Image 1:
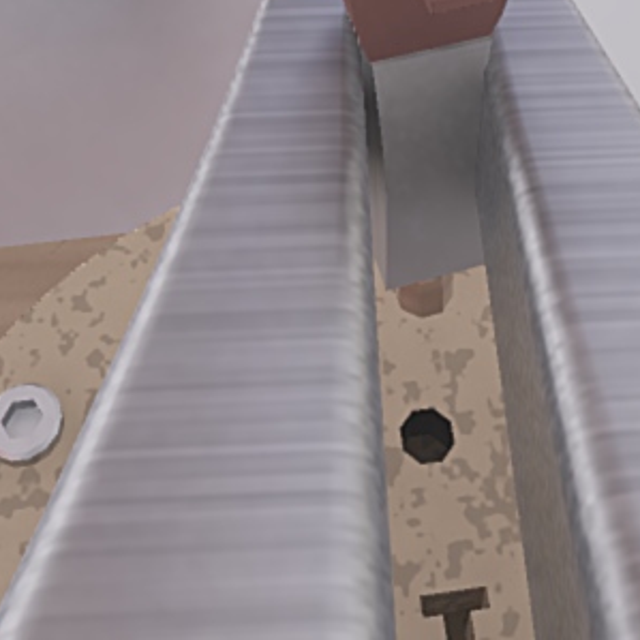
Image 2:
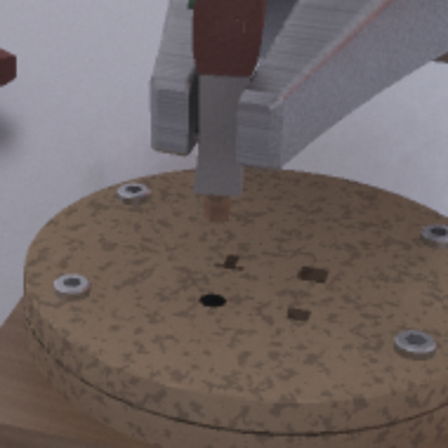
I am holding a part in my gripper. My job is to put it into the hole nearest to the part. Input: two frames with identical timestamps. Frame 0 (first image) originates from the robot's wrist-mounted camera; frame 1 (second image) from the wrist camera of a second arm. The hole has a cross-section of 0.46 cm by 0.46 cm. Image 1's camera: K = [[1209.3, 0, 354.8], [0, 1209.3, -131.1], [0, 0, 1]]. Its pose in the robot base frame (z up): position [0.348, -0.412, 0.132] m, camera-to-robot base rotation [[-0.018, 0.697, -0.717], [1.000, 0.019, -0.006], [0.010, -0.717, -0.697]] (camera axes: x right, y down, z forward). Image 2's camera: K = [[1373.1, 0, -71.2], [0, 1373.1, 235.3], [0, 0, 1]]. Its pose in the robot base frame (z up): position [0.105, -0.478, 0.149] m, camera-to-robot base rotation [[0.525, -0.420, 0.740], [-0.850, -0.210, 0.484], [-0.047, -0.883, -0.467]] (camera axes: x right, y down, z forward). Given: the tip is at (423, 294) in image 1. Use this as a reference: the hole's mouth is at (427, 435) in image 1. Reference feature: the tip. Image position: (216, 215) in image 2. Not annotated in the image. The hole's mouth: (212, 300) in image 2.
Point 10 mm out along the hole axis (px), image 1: (433, 387)
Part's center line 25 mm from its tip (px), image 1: (416, 63)
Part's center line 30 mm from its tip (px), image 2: (226, 60)
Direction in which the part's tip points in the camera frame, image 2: [0.07, 0.79, 0.61]
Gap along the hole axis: 18.8 mm
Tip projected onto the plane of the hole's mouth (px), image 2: (211, 311)
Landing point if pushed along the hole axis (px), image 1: (413, 393)
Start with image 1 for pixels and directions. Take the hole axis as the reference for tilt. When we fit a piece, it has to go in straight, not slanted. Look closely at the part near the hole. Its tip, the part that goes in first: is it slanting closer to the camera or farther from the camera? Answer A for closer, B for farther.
A
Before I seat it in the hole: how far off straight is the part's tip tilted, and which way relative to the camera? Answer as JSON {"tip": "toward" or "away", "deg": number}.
{"tip": "toward", "deg": 8.3}
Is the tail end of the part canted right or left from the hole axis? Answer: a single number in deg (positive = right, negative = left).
-4.8
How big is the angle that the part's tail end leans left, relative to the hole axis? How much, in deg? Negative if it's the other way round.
+4.8
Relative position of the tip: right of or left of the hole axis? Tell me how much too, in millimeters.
Left, 1.6 mm
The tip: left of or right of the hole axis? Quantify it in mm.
Left, 1.6 mm
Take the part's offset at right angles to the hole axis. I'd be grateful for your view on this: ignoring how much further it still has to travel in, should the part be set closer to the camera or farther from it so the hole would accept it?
closer
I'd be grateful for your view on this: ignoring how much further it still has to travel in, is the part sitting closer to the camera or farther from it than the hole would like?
farther
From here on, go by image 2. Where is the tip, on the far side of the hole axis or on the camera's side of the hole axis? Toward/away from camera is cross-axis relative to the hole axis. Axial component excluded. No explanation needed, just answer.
Camera's side
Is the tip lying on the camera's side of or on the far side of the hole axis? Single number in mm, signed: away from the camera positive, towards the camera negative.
-3.8
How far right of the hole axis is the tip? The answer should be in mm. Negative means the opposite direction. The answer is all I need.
-0.1
